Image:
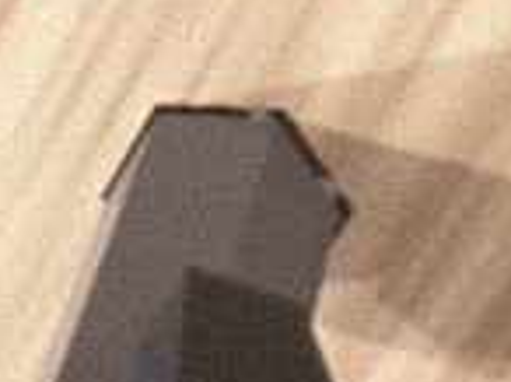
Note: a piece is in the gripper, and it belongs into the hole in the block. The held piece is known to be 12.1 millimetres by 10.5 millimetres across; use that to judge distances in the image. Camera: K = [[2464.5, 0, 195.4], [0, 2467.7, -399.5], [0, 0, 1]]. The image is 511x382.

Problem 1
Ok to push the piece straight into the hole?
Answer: Yes. It's lined up and straight, so guide it straight in.
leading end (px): (222, 202)
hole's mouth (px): (226, 203)
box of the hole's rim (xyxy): [107, 103, 347, 301]
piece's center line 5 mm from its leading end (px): (204, 259)
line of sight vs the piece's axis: 35°
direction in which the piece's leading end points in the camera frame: [0.19, -0.33, 0.92]
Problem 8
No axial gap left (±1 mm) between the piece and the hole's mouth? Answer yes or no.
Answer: yes
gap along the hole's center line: 0.2 mm
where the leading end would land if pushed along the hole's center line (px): (223, 200)
